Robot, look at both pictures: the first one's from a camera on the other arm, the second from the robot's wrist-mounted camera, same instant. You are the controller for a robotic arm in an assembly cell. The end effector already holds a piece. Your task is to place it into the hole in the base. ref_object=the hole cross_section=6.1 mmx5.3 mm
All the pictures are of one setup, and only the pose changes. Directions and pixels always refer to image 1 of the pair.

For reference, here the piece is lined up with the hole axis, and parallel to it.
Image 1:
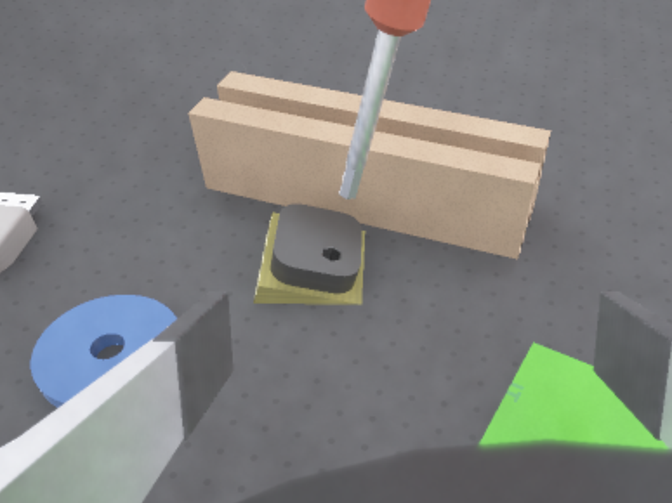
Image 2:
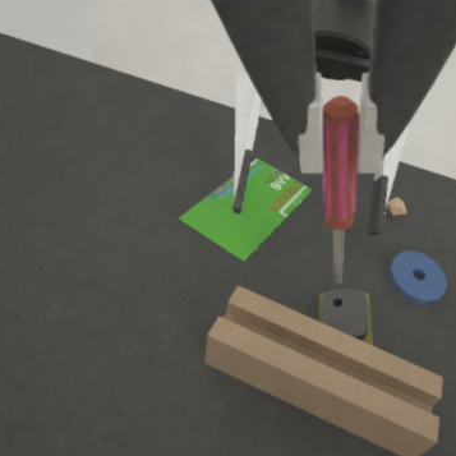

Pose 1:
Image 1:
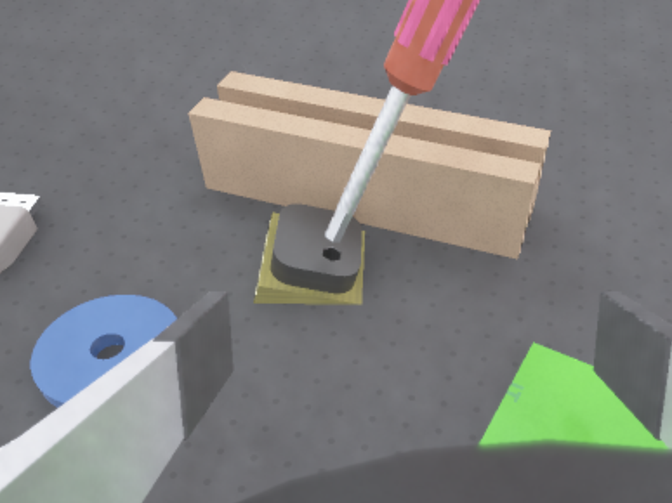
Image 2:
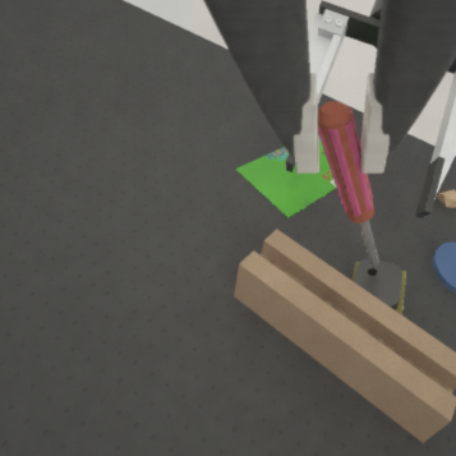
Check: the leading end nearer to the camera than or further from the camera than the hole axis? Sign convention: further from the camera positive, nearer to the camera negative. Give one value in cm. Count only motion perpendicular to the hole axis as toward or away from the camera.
-0.11

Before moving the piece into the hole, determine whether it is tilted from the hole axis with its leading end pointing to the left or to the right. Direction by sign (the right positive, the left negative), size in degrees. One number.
-10

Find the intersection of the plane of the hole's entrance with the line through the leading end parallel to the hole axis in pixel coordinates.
(327, 255)
